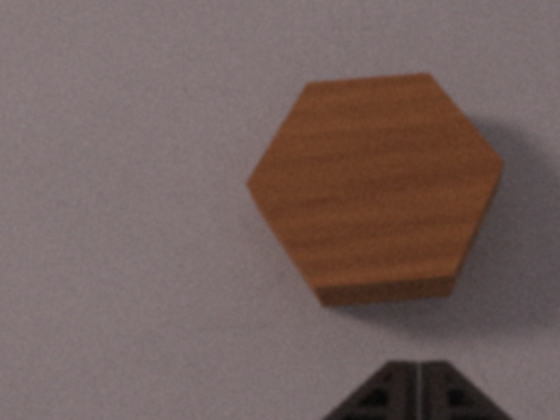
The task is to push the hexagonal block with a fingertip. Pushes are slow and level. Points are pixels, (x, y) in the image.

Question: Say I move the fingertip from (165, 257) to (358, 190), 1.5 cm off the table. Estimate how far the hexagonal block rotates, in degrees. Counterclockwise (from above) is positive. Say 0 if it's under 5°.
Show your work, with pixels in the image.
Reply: In the image, it goes mostly right.
The center of mass is at (377, 187). Projected to the push's height, it's at (376, 183).
The push's line passes through the center of mass.
Pushing right, through the center of mass, slides it with almost no turn.
Answer: 0
